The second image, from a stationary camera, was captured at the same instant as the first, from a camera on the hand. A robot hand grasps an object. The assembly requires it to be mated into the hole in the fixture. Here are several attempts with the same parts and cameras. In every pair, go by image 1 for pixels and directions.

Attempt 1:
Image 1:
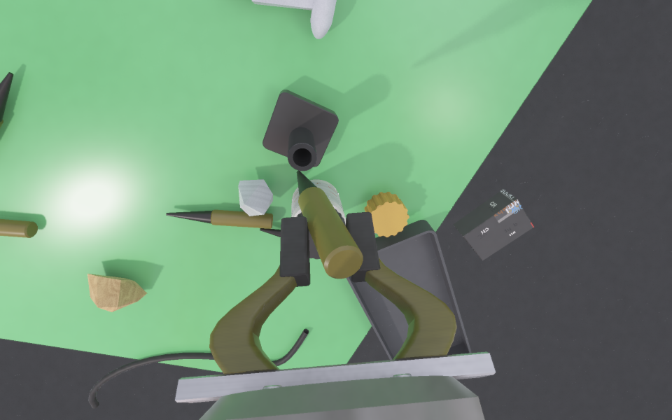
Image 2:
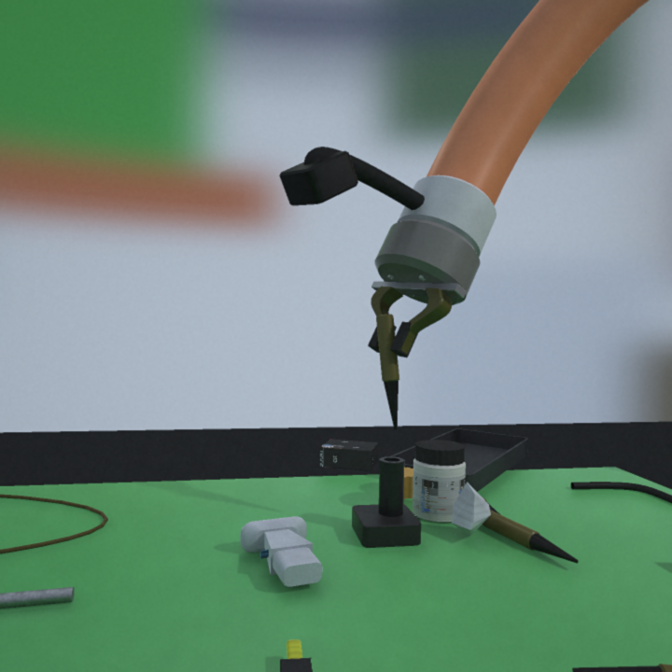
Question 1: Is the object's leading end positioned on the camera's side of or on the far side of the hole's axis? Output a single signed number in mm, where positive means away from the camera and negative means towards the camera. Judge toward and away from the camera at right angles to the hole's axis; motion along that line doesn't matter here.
1
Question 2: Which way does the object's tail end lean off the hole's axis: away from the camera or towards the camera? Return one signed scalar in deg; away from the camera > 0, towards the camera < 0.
-1.2
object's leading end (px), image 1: (298, 172)
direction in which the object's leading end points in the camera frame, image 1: [-0.28, -0.45, 0.85]

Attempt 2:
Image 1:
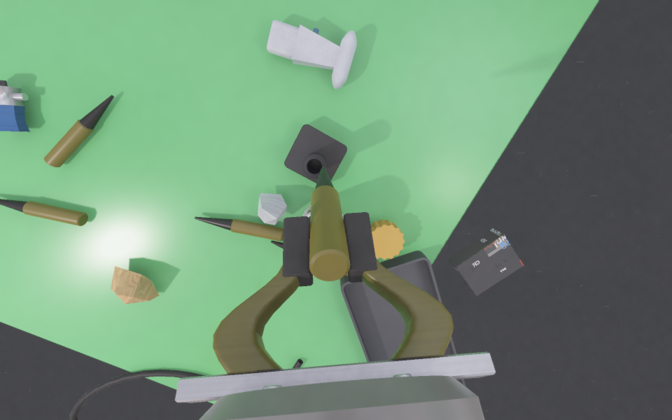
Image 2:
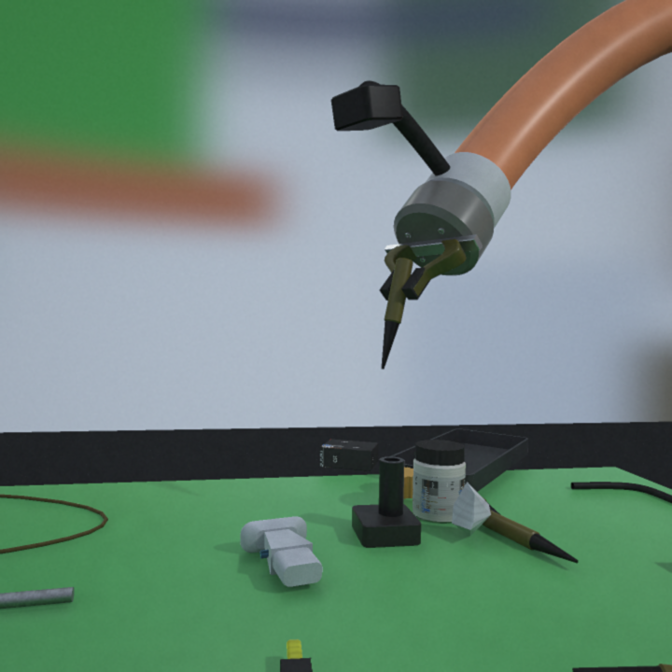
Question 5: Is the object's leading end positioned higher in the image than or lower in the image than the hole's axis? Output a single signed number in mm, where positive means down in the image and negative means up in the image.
-5
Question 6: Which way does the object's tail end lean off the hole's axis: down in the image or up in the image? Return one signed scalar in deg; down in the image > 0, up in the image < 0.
15.8
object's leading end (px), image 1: (323, 168)
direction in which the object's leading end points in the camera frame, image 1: [-0.06, -0.49, 0.87]

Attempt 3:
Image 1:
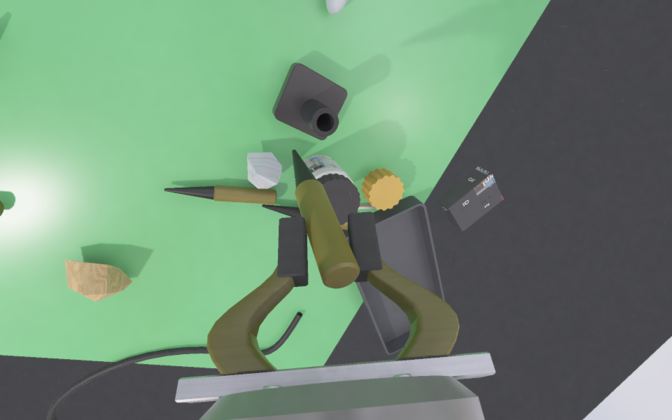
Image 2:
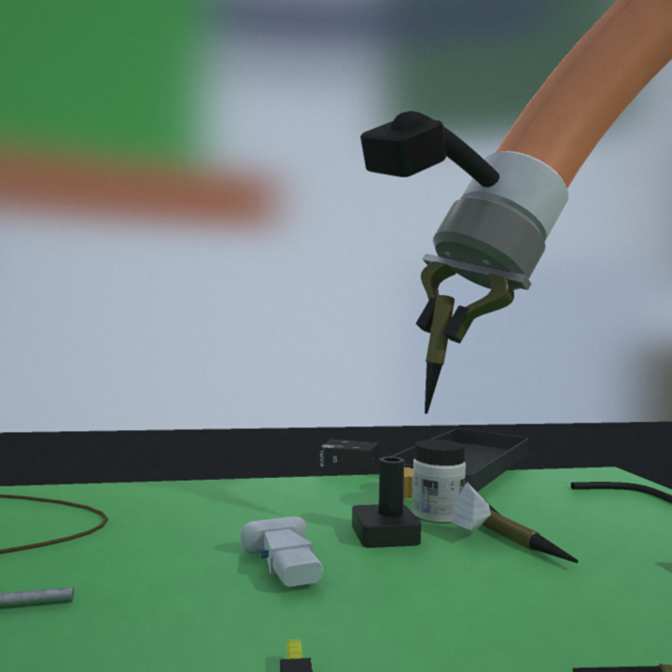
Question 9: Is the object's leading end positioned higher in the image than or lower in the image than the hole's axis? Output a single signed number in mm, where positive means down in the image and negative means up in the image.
6
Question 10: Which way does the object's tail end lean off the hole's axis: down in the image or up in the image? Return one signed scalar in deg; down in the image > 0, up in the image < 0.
12.8
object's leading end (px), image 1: (294, 151)
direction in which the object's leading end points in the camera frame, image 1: [-0.29, -0.63, 0.72]

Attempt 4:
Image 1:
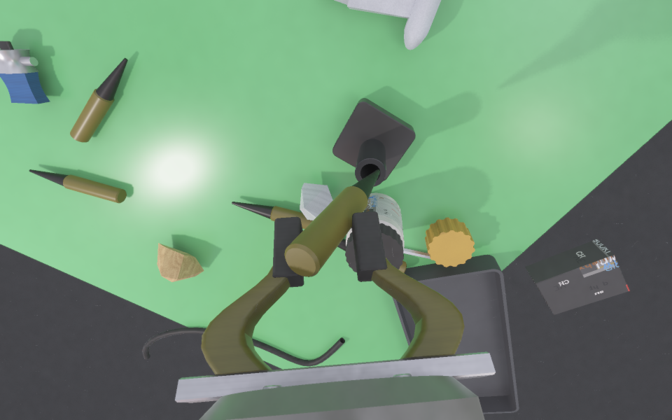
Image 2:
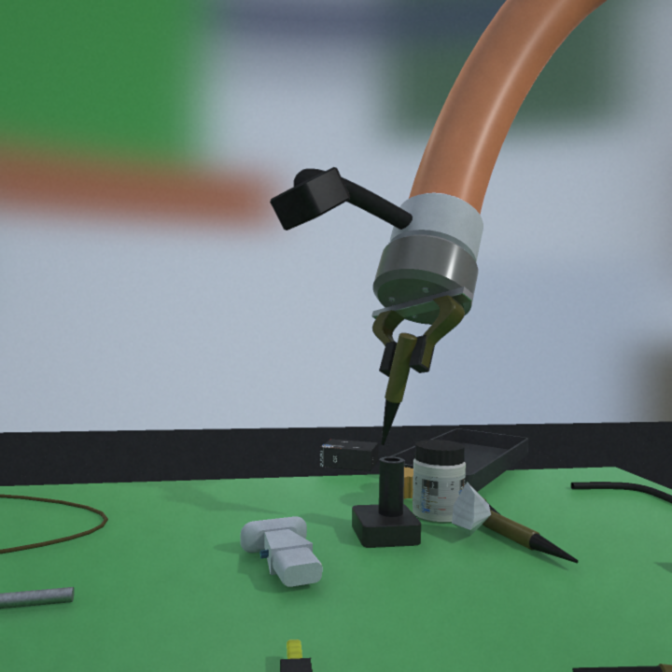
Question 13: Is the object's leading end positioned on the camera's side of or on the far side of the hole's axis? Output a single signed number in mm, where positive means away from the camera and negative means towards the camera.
-6
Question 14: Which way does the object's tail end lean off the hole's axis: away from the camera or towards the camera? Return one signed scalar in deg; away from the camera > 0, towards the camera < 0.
0.1
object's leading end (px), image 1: (378, 171)
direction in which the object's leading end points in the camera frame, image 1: [0.41, -0.45, 0.80]

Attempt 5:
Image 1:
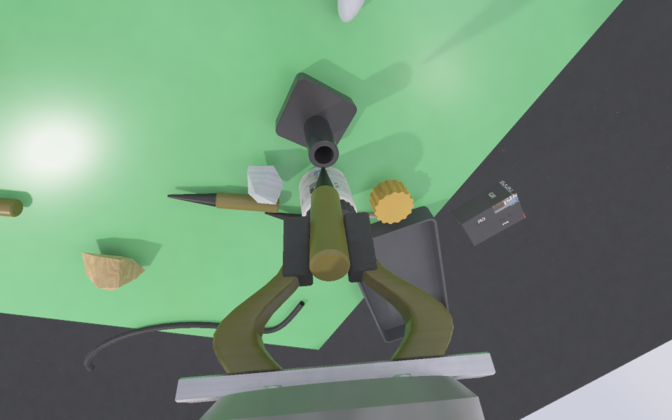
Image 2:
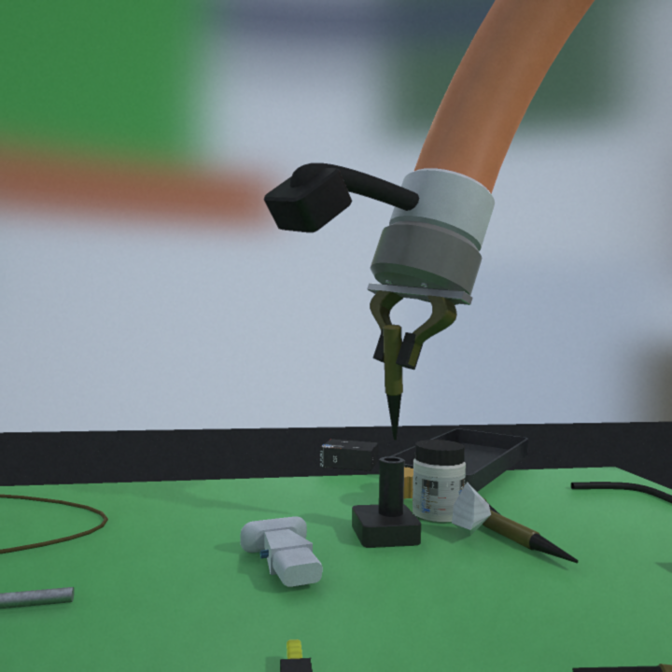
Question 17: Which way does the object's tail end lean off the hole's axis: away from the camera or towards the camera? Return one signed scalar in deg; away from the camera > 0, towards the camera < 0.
-10.2
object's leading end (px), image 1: (323, 168)
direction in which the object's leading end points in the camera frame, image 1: [-0.06, -0.49, 0.87]
